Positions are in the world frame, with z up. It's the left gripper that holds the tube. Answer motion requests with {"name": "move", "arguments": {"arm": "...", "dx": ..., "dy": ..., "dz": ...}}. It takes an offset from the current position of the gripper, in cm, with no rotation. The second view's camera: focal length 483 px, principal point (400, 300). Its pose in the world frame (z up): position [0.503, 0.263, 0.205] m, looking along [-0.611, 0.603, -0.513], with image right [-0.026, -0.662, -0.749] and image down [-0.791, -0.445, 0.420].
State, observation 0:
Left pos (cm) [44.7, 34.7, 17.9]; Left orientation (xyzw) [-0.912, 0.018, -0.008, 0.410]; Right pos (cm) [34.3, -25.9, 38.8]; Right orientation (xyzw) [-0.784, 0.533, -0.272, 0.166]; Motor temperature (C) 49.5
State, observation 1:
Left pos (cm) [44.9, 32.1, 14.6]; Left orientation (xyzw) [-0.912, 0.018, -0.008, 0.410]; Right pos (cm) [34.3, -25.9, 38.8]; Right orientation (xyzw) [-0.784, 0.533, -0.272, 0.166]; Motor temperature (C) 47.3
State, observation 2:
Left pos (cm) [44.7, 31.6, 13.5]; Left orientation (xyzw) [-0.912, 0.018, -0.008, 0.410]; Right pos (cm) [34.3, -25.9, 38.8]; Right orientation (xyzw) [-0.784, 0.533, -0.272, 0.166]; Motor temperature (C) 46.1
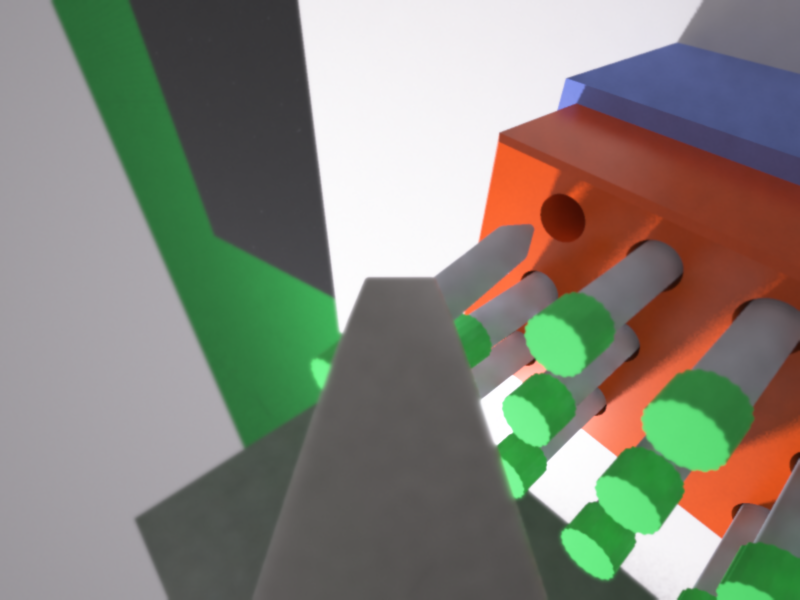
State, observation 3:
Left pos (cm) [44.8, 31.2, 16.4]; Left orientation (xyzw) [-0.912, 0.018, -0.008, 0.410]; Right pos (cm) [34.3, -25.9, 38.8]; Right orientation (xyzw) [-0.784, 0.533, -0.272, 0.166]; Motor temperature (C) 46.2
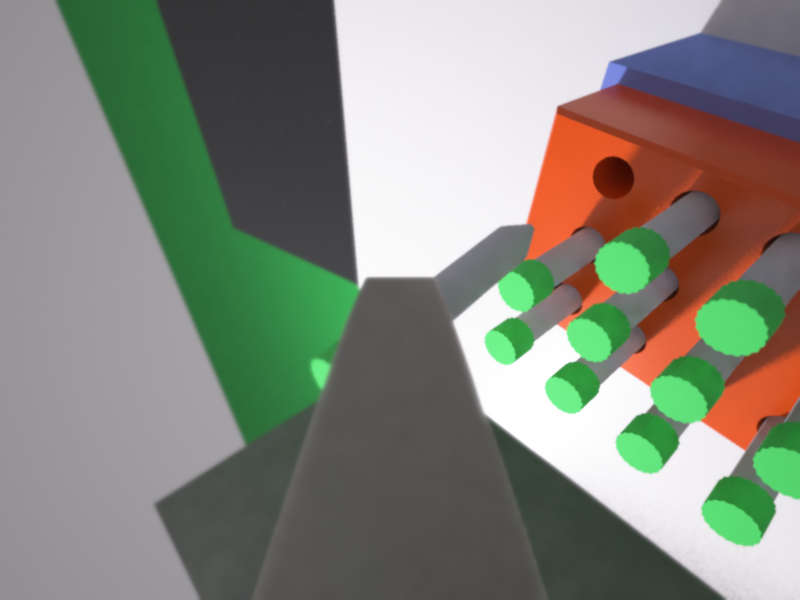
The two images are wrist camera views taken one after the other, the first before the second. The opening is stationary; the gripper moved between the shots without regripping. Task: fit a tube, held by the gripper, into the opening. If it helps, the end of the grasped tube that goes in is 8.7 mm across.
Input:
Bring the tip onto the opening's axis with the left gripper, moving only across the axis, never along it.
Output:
{"name": "move", "arguments": {"arm": "left", "dx": 0.2, "dy": -0.1, "dz": 0.0}}

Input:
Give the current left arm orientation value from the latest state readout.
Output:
[-0.912, 0.018, -0.008, 0.410]
